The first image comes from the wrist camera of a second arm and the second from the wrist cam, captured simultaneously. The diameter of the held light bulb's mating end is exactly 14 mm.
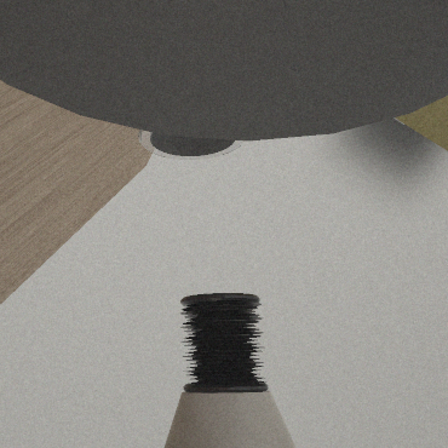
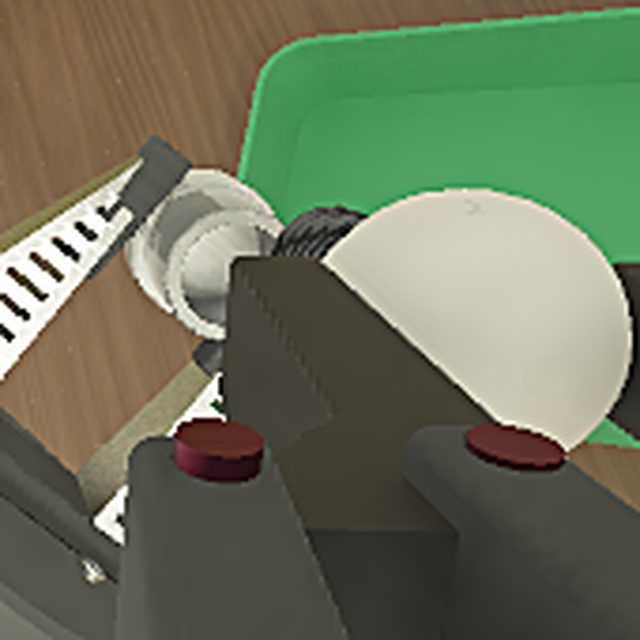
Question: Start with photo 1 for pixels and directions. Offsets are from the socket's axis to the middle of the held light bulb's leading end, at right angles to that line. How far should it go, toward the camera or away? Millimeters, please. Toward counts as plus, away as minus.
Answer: +8.8 mm
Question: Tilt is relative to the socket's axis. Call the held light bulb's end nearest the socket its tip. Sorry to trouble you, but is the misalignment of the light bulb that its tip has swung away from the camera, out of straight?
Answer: No
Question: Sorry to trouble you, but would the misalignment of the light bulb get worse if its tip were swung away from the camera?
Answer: No
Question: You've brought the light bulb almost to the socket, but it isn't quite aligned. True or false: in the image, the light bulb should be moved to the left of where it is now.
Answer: True
